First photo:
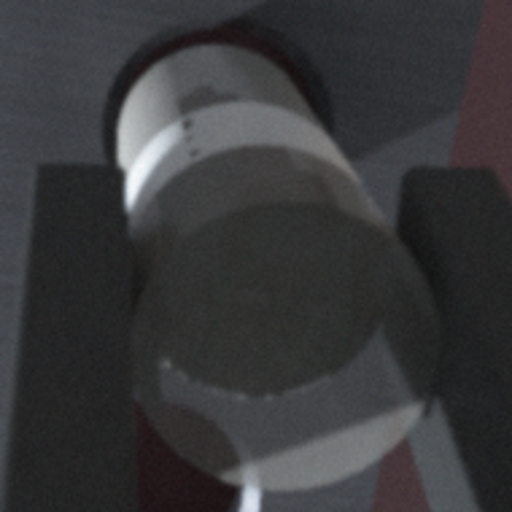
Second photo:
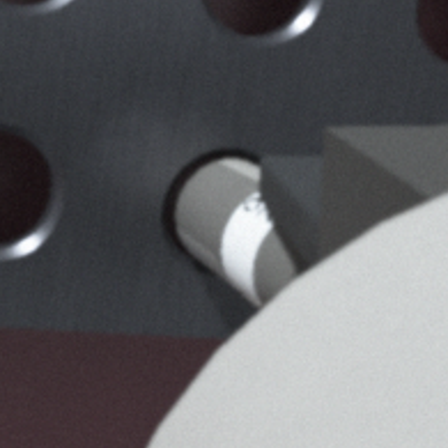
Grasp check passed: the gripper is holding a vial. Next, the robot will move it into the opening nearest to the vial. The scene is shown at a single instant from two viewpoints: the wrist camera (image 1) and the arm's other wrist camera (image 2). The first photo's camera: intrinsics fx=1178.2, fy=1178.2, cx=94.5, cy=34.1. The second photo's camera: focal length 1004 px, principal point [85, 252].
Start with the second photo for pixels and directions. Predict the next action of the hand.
Shift the vial 0.6 mm down in the image. Then slide it straight in.
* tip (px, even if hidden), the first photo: [212, 135]
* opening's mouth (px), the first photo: [217, 130]
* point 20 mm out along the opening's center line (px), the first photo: [239, 193]
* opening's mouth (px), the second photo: [223, 212]
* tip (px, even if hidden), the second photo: [225, 211]
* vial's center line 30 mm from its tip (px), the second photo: [295, 255]
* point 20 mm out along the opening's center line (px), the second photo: [267, 240]
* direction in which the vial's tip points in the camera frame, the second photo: [-0.23, -0.27, 0.94]
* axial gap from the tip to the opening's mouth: 1.2 mm
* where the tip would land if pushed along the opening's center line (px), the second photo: [222, 209]
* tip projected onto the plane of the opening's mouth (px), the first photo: [211, 132]
